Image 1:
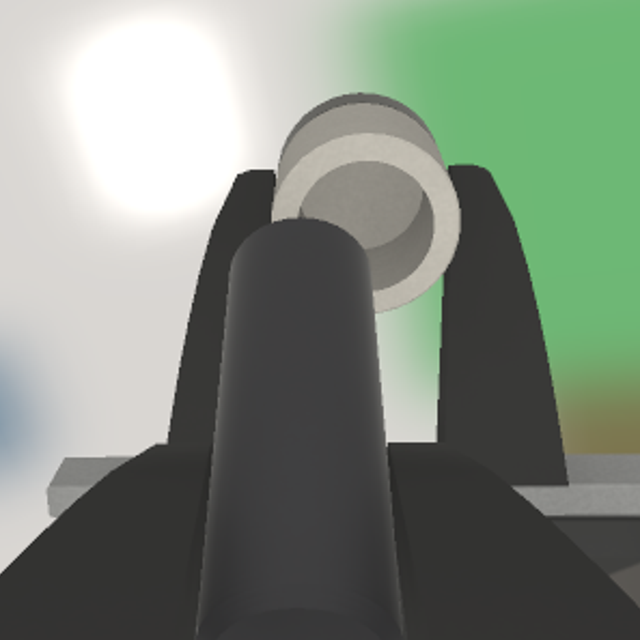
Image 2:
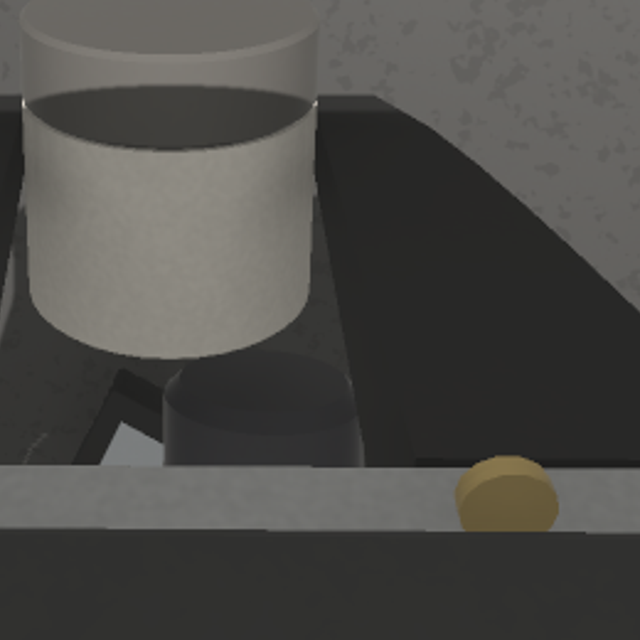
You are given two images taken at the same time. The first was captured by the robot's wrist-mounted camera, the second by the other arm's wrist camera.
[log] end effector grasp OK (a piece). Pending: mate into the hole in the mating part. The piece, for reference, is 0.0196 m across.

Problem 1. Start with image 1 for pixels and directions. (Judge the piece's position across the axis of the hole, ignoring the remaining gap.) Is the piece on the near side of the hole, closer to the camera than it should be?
No

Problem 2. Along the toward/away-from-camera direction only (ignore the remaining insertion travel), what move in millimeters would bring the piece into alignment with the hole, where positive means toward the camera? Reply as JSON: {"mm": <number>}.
{"mm": 3}

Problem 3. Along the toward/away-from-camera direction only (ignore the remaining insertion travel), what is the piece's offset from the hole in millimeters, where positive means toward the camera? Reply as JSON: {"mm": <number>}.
{"mm": -3}

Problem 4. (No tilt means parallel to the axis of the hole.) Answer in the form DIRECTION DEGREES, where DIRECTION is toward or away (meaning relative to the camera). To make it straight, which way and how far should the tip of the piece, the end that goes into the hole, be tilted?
away 13

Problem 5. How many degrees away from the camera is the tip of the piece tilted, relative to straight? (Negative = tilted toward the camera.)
-13°

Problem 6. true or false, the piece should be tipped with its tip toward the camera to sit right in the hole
false

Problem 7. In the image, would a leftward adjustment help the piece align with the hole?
No

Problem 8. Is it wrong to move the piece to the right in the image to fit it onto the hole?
No
